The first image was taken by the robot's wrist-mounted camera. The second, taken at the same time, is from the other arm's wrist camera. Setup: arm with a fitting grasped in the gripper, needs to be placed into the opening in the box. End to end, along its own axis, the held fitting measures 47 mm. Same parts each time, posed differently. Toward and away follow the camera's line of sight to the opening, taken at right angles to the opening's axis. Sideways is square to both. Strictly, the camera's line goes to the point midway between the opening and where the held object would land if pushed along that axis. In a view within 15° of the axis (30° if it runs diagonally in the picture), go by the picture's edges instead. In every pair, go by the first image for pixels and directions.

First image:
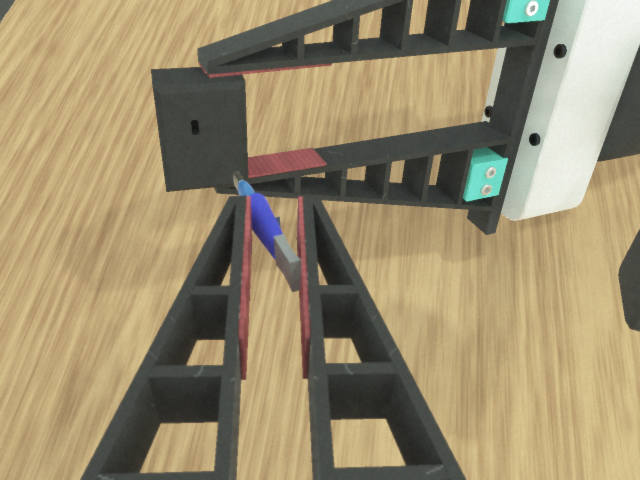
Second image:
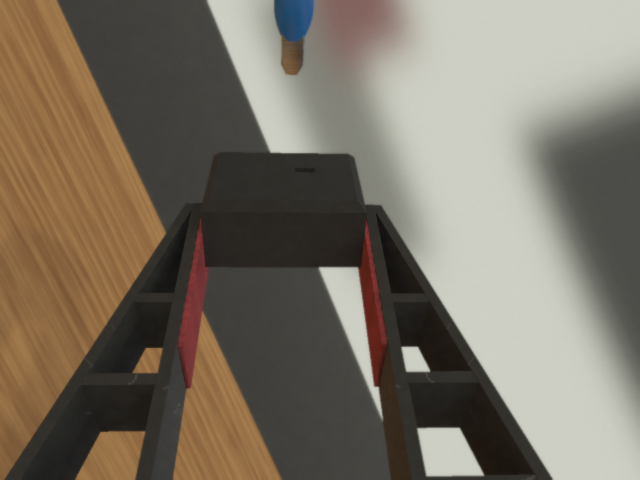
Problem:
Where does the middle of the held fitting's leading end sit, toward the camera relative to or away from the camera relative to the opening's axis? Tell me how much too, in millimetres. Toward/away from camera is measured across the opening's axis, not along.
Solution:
away, 4.5 mm
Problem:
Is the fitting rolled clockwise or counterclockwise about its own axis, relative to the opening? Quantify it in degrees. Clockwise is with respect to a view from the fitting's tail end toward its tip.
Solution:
counterclockwise, 4°
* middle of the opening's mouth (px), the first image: [195, 127]
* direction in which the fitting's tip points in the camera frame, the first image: [-0.38, -0.53, 0.76]

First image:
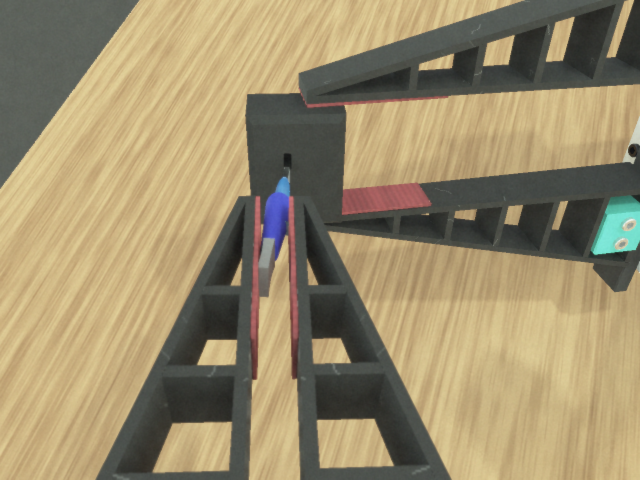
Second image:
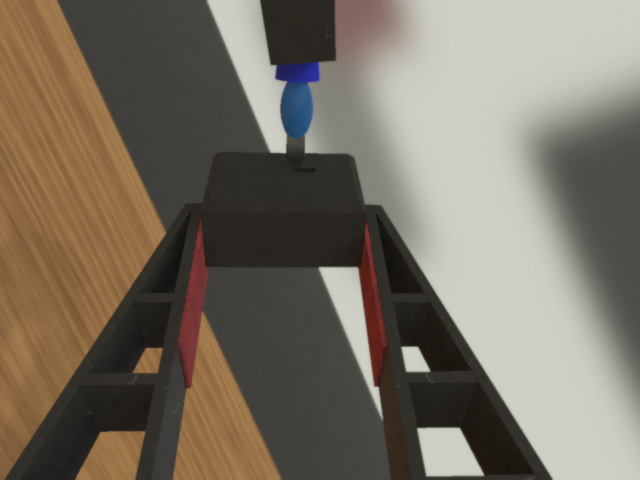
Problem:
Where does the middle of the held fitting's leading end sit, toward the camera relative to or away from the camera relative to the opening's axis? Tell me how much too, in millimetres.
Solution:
away, 2.1 mm
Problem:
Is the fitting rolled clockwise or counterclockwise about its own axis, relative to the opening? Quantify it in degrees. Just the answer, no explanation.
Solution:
clockwise, 2°
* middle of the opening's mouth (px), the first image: [287, 161]
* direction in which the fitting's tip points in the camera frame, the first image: [0.07, -0.58, 0.81]

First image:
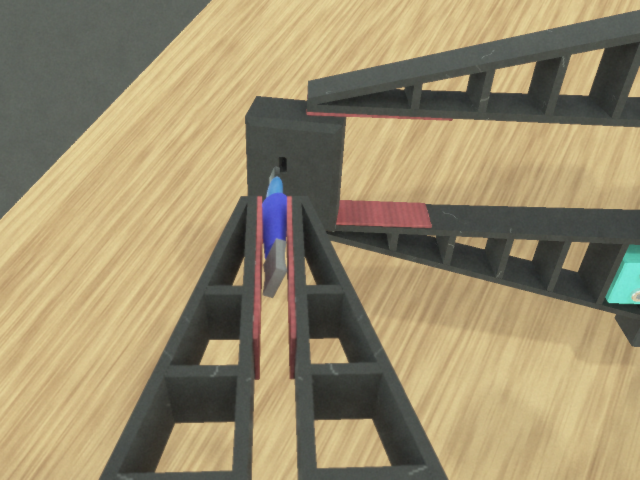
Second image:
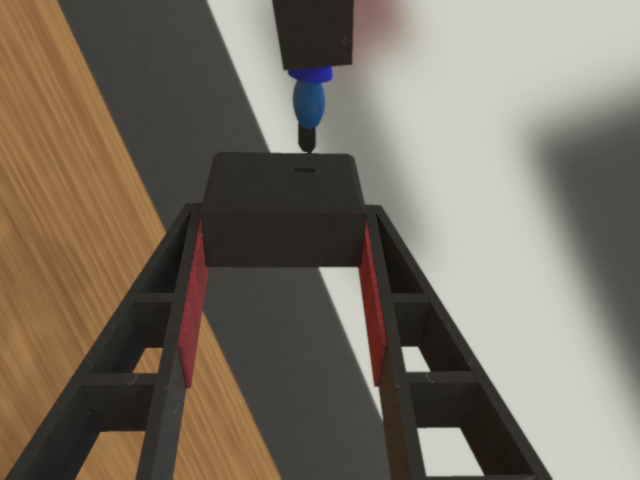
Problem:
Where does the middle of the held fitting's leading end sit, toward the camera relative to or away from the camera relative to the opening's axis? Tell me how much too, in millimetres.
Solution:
toward, 0.1 mm
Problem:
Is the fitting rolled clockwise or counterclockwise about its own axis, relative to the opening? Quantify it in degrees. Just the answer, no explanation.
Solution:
clockwise, 22°
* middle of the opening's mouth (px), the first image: [282, 165]
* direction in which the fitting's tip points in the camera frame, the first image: [-0.05, -0.59, 0.80]

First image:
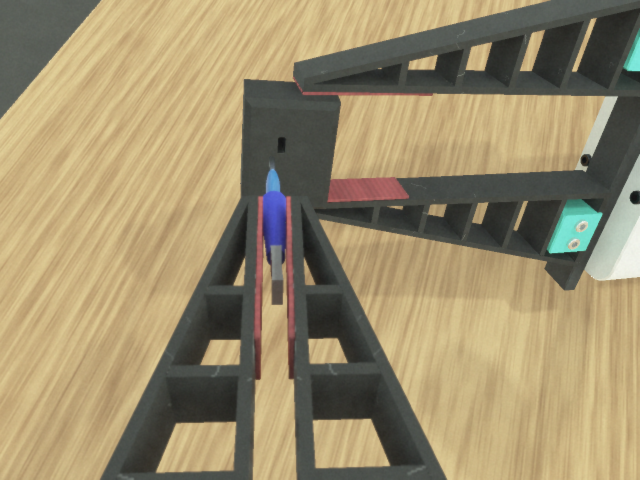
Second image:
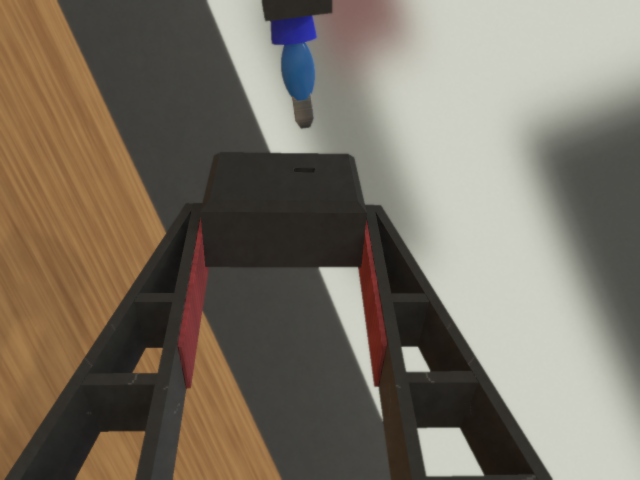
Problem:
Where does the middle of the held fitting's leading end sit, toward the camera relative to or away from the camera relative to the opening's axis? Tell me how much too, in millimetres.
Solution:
toward, 0.8 mm
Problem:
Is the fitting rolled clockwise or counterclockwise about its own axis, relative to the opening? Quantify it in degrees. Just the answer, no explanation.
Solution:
counterclockwise, 4°
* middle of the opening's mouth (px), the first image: [281, 145]
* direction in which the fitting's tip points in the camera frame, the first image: [-0.08, -0.69, 0.72]
